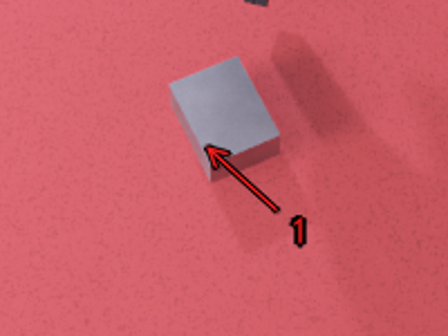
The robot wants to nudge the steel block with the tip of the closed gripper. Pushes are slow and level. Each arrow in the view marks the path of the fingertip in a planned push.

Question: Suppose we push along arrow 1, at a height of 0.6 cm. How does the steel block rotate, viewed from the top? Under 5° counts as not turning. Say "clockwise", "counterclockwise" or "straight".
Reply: clockwise
